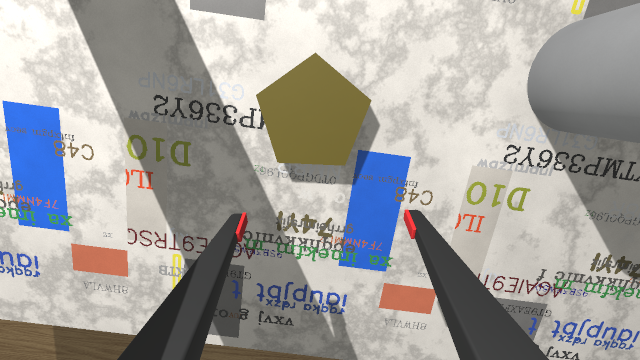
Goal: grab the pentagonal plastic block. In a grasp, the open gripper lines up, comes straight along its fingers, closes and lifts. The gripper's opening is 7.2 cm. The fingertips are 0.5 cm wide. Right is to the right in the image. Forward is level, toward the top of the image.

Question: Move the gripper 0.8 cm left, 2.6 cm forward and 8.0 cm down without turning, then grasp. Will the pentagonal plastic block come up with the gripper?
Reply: Yes.

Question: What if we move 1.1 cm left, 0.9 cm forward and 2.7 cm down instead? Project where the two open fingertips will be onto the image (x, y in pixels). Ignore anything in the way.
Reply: (237, 181) and (371, 178)

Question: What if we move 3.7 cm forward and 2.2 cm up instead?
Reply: (226, 144) and (426, 139)

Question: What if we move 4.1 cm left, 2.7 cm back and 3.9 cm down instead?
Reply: (198, 232) and (316, 230)

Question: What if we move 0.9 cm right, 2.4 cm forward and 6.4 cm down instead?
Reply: (282, 143) and (395, 140)

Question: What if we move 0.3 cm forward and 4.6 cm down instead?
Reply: (265, 183) and (385, 181)
